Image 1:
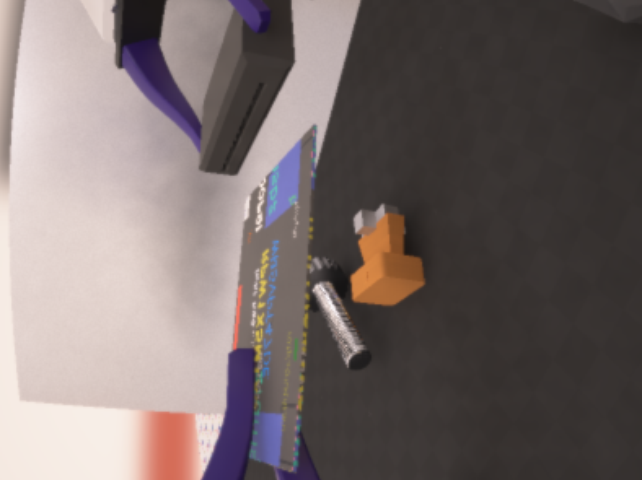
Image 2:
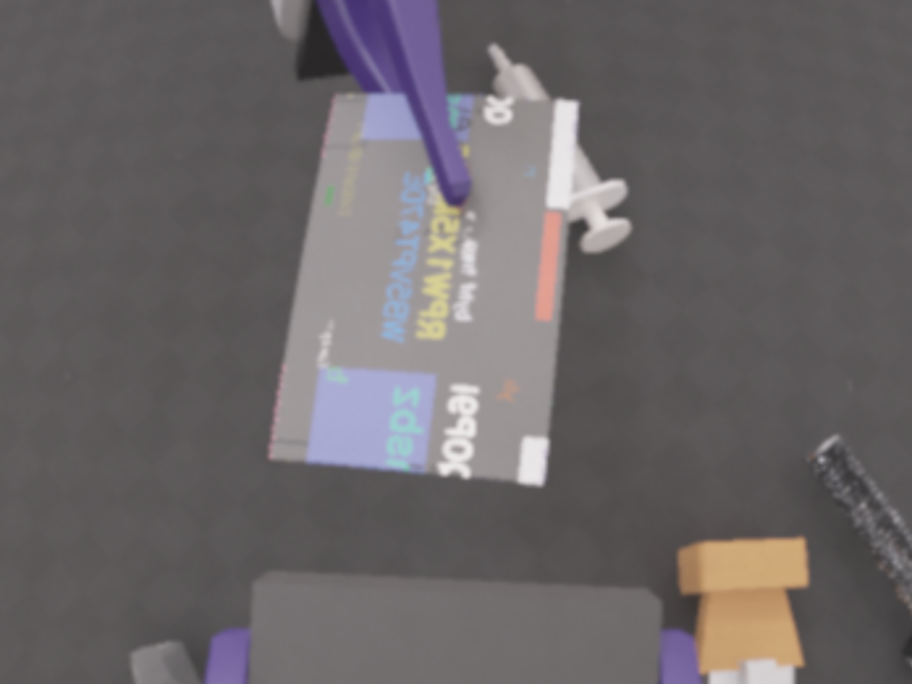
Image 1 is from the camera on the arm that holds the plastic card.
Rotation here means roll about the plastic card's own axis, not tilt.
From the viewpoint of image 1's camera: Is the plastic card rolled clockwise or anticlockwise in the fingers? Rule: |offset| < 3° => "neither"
Clockwise
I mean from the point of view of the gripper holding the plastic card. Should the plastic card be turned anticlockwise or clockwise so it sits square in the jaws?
Anticlockwise
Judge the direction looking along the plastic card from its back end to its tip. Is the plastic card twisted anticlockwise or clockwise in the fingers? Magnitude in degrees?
21° clockwise
